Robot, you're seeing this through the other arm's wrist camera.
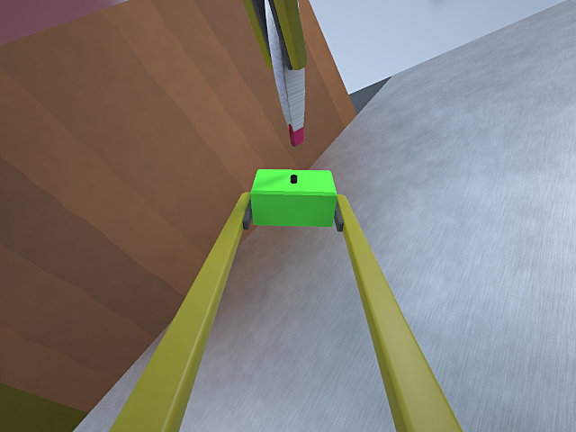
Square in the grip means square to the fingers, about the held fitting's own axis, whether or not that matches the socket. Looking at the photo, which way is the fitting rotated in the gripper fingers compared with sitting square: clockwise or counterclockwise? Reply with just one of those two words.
counterclockwise

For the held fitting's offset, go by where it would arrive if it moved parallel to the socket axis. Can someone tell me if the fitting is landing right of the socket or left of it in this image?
It's landing right of it.

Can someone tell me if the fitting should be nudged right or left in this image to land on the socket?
It should be nudged left.

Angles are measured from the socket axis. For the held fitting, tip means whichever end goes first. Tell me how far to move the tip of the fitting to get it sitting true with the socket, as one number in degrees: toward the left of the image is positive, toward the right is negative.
8°

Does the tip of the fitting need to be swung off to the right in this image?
No.

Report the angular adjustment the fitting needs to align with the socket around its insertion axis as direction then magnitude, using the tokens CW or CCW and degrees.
CCW 37

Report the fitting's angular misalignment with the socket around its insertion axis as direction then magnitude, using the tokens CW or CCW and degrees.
CW 37

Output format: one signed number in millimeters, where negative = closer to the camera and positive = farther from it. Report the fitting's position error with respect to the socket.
7.6

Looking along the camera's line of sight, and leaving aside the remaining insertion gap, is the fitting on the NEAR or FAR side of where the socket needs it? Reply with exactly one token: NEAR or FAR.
FAR

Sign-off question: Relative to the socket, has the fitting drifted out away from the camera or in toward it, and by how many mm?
Out away from the camera, 7.6 mm
